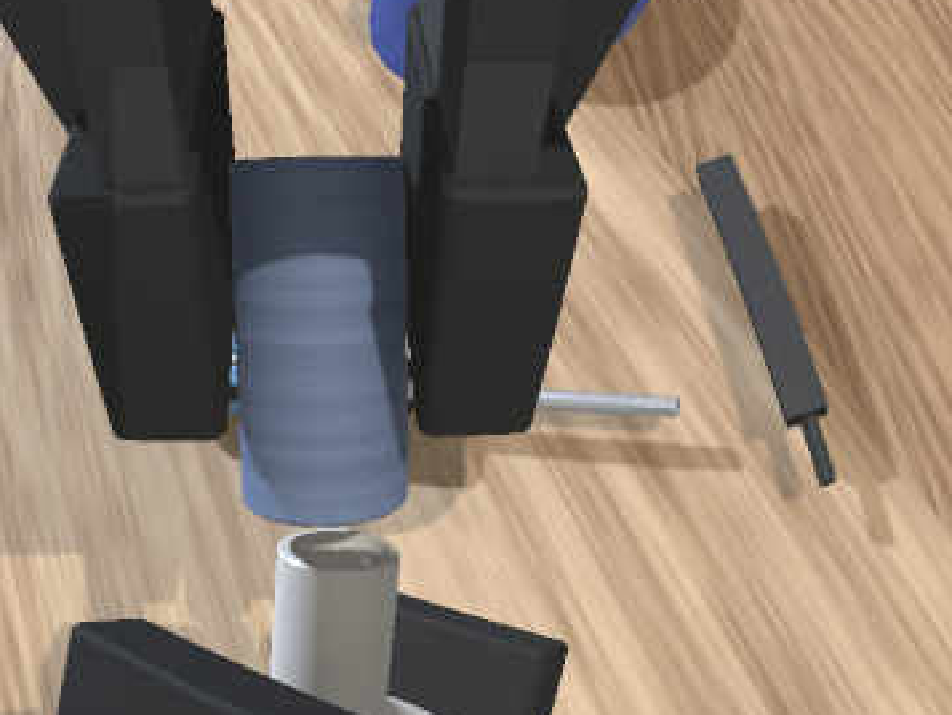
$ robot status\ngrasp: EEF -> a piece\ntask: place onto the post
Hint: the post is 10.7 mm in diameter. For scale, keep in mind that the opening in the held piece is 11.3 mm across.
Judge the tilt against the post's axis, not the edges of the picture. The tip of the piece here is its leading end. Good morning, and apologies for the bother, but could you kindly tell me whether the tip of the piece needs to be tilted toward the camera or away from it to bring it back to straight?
Toward
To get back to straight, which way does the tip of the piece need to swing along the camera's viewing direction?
Toward the camera
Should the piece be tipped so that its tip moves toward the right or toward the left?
Its tip should move toward the left.
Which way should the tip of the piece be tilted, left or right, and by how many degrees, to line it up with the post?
Left, 5 degrees
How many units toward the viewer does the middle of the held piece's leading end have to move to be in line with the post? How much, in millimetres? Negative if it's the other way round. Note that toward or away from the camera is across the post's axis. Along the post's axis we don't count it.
0.0
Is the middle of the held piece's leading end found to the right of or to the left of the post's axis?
left
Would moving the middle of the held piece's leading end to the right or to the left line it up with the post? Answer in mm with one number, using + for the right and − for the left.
1.5
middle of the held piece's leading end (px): [325, 497]
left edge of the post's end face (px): [277, 543]
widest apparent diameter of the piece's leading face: 164 px
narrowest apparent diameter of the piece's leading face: 56 px
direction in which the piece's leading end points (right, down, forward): [0.02, 0.99, 0.10]
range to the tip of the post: 8.0 cm
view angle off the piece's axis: 70 degrees
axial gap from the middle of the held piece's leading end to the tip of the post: 4.6 mm
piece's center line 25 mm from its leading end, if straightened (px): [345, 203]
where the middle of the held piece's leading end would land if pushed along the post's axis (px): [321, 547]
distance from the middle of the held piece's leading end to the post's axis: 1.5 mm
